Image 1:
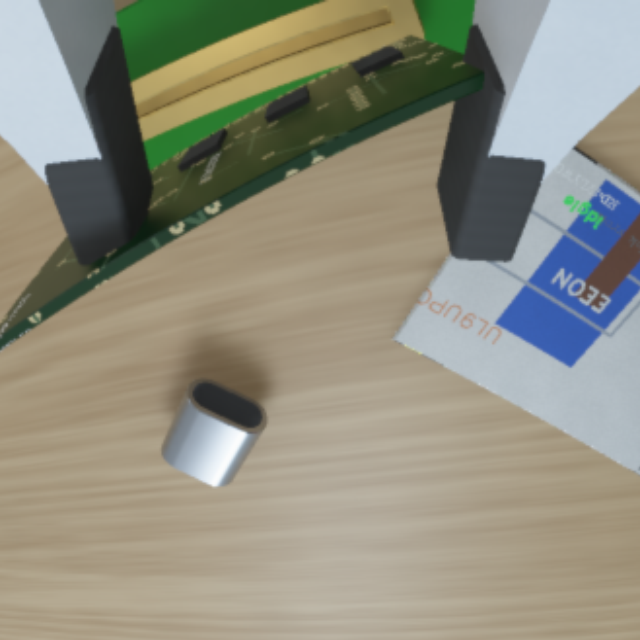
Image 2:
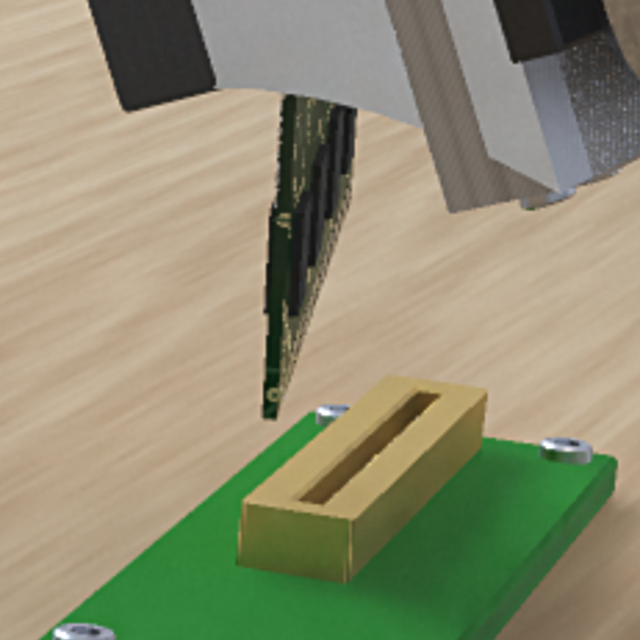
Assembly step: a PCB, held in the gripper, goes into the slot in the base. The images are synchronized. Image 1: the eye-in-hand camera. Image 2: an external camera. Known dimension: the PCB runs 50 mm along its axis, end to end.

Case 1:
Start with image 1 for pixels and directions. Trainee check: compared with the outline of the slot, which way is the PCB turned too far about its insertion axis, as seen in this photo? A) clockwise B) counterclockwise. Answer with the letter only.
B
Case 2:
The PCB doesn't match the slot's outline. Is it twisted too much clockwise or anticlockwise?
anticlockwise
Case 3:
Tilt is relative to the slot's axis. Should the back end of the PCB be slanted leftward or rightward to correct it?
It should be slanted leftward.
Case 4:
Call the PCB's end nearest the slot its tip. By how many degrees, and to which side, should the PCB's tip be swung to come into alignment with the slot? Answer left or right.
11 degrees, right
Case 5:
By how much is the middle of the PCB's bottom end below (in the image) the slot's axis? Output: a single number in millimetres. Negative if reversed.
6
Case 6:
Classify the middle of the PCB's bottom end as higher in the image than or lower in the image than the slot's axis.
lower
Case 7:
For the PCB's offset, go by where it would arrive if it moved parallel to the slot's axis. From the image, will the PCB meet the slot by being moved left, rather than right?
Yes
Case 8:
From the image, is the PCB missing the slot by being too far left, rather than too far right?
No
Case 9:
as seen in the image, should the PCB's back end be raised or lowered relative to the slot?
it should be lowered.
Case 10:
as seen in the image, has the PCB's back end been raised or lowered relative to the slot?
it's been raised.
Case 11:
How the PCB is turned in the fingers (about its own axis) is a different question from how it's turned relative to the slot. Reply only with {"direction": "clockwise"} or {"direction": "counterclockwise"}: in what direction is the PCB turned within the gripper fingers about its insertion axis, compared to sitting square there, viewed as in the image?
{"direction": "counterclockwise"}
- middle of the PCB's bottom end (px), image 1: (240, 122)
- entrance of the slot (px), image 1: (223, 73)
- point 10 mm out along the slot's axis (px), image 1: (206, 84)
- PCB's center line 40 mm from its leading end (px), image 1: (214, 188)
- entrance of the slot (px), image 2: (372, 442)
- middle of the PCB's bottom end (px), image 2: (308, 305)
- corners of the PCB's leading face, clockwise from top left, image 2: (336, 204), (349, 205), (278, 417), (263, 415)
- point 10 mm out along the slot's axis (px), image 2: (382, 355)
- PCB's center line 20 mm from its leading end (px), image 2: (319, 137)
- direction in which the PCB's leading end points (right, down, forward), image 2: [0.01, 0.89, 0.47]
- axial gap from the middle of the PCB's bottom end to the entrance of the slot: 15 mm
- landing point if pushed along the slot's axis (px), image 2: (293, 439)
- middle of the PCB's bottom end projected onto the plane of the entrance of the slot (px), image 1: (262, 102)
